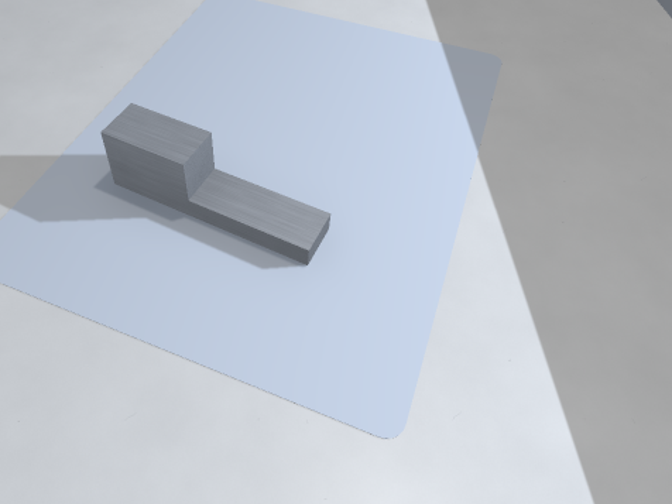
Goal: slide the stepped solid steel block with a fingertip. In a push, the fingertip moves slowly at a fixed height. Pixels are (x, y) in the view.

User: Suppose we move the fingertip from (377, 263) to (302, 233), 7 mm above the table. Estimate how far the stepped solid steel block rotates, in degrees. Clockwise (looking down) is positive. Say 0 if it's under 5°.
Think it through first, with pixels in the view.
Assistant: In the view, it goes mostly left.
The center of mass is at (190, 175). Projected to the push's height, it's at (191, 188).
The push's line passes through the center of mass.
Pushing left, through the center of mass, slides it with almost no turn.
Answer: 0
